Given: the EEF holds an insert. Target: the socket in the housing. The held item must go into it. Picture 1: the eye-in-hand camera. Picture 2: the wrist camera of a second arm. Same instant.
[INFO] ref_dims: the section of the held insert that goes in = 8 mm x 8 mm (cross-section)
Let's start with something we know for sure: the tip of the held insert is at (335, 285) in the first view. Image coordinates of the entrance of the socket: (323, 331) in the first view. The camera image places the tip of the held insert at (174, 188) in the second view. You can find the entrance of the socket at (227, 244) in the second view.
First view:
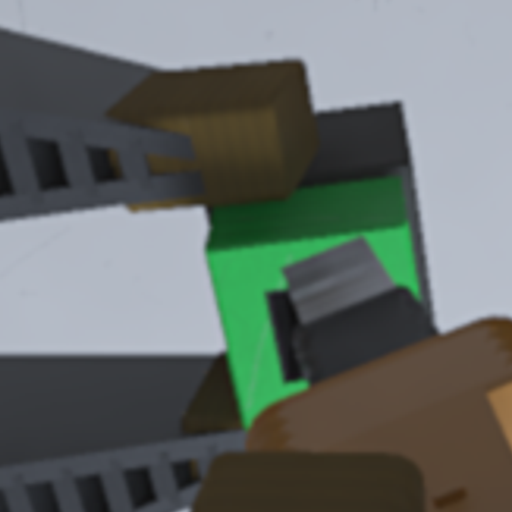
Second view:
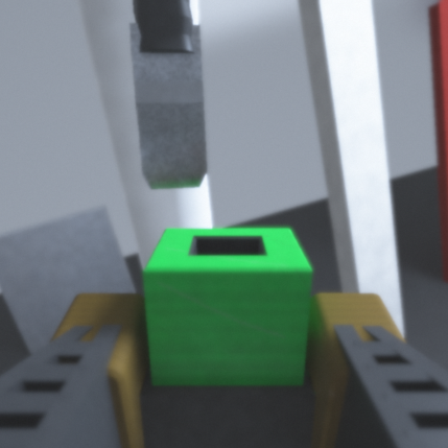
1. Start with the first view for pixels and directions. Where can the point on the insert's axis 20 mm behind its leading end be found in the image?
(371, 357)
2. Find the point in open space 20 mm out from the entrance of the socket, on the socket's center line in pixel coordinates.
(321, 419)
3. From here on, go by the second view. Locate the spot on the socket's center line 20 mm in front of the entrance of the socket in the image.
(227, 78)
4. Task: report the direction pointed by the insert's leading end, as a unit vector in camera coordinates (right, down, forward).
[0.04, 0.96, 0.27]
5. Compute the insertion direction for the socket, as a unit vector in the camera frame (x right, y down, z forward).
[0.00, 0.91, 0.42]
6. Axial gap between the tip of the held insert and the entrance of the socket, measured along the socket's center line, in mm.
7.1 mm
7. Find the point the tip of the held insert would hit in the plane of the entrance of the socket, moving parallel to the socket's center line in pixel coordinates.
(176, 240)
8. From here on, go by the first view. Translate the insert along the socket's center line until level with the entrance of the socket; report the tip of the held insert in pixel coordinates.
(335, 259)
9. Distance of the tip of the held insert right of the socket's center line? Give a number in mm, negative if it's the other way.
1.0
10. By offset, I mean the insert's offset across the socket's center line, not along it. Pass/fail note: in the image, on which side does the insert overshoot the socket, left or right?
Right
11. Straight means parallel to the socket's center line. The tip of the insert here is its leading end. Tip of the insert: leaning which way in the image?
Left
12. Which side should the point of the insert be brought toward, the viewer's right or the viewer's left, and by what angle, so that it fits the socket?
The viewer's right, 8°
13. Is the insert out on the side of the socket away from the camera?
No
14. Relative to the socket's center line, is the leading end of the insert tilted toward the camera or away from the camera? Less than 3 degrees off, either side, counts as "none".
away
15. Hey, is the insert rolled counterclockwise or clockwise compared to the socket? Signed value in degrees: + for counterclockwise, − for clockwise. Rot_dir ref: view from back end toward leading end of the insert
12
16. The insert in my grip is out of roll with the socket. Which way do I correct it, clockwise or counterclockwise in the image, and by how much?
Clockwise, by 12°.
